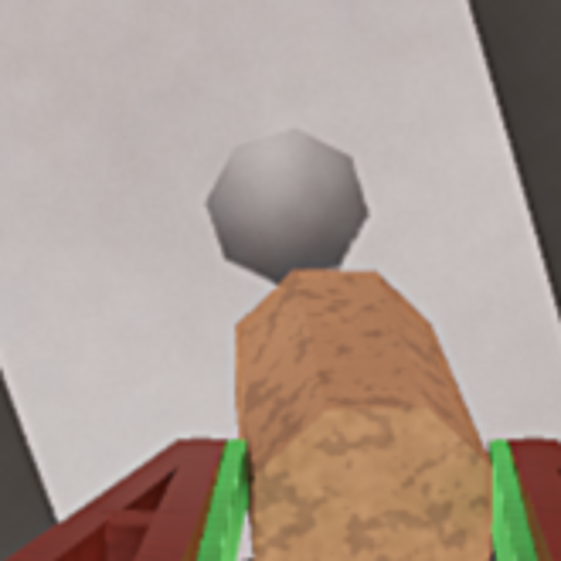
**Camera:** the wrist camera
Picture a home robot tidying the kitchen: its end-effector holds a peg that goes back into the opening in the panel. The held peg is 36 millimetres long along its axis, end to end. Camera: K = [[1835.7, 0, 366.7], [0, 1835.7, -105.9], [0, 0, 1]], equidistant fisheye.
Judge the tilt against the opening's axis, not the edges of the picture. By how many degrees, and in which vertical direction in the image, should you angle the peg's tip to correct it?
2.5° down
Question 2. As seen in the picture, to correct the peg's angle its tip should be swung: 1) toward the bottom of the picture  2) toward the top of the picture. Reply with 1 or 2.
1
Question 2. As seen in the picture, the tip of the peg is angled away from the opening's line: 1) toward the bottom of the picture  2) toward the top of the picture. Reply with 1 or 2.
2
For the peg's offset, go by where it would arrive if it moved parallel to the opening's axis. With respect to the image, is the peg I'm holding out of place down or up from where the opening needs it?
down
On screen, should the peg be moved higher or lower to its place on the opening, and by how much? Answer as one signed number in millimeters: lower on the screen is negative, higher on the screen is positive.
+1.2 mm
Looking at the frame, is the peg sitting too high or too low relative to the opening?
Too low
